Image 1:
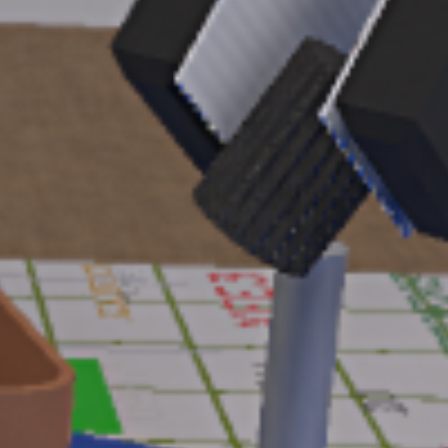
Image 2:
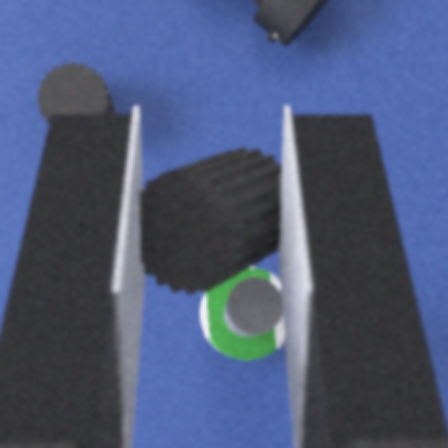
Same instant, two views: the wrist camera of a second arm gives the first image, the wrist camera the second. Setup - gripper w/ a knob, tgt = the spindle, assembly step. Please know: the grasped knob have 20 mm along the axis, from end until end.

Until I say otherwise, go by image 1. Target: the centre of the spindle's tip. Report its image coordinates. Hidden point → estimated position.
(312, 246)

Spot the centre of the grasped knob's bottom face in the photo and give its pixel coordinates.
(249, 233)

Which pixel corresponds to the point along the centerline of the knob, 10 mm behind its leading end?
(306, 157)

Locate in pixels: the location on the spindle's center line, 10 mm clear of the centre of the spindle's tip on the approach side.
(322, 156)

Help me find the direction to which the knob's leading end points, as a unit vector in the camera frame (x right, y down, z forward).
[-0.56, 0.74, 0.37]

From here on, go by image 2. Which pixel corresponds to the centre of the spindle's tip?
(255, 305)

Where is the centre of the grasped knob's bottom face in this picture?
(249, 202)

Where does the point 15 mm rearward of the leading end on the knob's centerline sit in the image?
(200, 225)

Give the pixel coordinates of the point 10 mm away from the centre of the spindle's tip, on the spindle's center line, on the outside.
(258, 302)

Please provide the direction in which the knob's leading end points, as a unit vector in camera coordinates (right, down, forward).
[0.40, -0.17, 0.90]

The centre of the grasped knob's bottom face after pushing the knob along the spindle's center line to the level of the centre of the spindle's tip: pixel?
(248, 206)

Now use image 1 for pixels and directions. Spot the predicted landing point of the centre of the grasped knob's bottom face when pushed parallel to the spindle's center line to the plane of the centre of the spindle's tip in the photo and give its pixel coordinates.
(245, 269)

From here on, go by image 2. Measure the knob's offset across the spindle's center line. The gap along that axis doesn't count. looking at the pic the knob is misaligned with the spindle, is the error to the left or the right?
to the left

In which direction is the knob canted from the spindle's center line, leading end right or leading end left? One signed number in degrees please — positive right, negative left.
+24.8

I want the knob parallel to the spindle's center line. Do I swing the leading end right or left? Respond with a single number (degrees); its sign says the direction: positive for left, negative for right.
+24.8

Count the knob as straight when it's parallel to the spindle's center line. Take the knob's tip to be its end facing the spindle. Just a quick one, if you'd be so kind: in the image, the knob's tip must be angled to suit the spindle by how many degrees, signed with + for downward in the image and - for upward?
+16.6°

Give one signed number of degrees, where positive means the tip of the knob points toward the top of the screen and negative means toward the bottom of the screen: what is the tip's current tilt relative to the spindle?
16.6

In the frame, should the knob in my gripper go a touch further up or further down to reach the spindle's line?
down
